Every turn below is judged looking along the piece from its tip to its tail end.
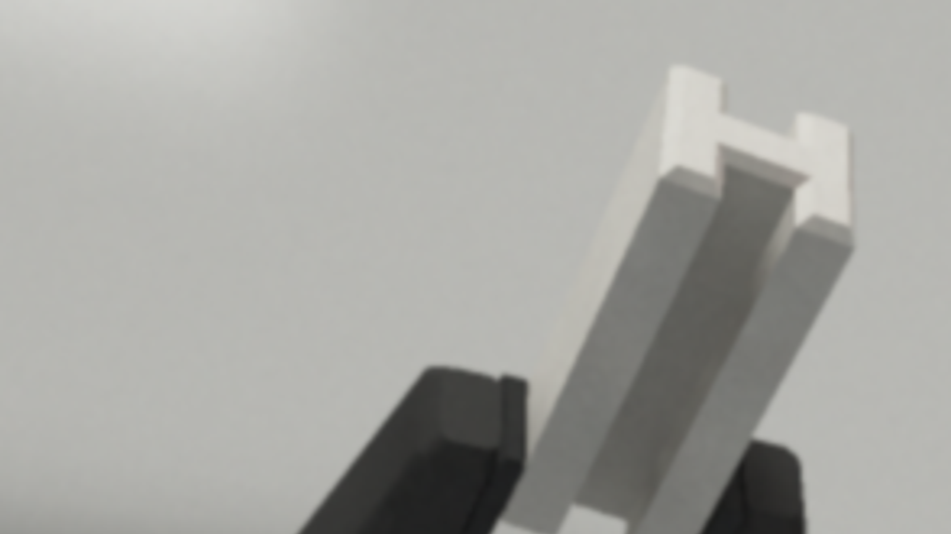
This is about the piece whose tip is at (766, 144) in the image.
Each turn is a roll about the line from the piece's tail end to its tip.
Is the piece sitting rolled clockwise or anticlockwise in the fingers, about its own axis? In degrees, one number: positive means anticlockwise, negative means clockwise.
-7

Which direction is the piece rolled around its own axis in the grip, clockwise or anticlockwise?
clockwise

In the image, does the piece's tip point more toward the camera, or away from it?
toward
